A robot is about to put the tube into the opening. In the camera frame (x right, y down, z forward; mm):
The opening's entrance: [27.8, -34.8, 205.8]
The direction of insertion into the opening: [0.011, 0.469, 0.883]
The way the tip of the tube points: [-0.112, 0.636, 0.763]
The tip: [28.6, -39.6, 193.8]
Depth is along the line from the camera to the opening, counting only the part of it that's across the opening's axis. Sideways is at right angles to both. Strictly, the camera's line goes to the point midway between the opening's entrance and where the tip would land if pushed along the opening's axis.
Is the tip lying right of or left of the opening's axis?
Right

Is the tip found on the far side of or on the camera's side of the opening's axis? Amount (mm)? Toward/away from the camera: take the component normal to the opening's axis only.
Camera's side, 1.1 mm

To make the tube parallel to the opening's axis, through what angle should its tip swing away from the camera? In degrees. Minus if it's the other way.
+13.1

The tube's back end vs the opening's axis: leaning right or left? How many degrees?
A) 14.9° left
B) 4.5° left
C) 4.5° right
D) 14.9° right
C
